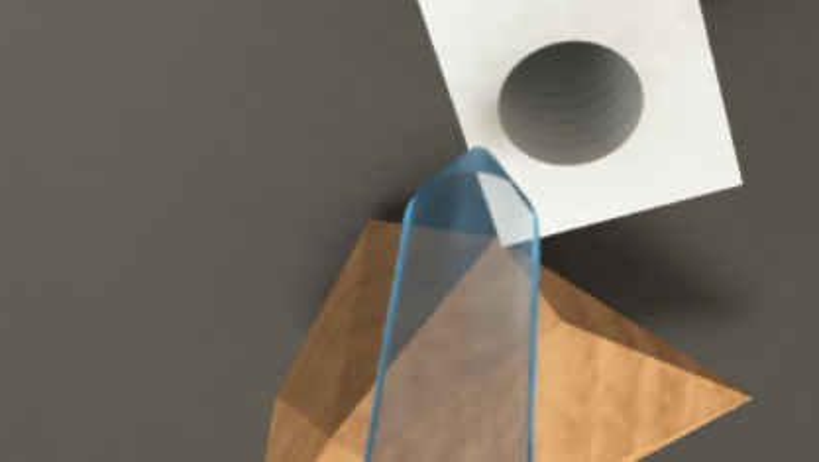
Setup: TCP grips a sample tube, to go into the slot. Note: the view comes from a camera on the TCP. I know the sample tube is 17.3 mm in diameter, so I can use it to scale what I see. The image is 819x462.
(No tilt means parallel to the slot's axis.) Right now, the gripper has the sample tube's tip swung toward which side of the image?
Right

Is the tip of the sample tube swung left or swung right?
It's swung right.

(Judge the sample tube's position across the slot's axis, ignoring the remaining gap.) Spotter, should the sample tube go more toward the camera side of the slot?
Yes

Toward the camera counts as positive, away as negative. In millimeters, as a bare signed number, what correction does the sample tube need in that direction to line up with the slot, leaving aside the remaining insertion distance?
1.1

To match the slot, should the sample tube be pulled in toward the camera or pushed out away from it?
Pulled in

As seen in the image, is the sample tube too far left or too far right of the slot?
Too far left
